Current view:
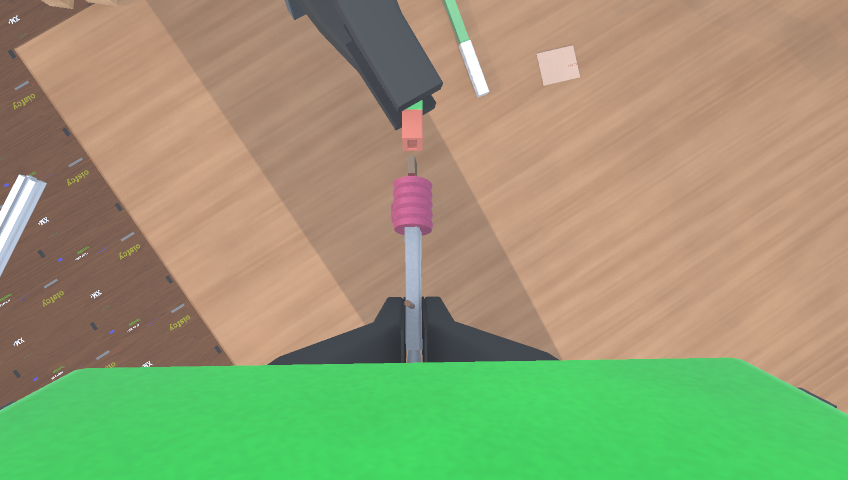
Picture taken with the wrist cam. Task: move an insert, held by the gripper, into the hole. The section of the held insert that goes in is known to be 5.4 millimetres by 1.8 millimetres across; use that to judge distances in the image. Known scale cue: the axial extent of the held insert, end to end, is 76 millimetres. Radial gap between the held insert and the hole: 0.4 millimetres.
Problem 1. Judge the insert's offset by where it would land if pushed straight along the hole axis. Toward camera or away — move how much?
8 mm away from the camera.
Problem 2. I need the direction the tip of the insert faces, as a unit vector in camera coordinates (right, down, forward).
[-0.01, -0.98, 0.21]
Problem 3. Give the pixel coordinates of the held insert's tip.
(412, 158)
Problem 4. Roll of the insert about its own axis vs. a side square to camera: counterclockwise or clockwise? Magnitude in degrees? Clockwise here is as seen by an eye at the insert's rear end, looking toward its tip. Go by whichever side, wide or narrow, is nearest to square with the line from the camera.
Counterclockwise, 6 degrees
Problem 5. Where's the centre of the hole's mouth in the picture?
(412, 144)
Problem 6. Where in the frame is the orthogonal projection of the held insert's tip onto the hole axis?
(412, 168)
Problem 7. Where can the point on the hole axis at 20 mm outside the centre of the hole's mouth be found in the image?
(413, 210)
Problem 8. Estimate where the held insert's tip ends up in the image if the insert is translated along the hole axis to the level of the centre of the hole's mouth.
(412, 133)
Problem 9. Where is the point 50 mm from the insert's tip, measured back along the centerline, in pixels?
(414, 344)
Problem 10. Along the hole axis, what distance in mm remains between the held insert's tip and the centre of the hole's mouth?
7 mm
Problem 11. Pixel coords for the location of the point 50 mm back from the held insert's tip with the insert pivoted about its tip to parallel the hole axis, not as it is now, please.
(414, 344)
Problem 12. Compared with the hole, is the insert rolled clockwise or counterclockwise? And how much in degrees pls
Counterclockwise, 6 degrees
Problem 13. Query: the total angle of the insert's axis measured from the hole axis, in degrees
0 degrees
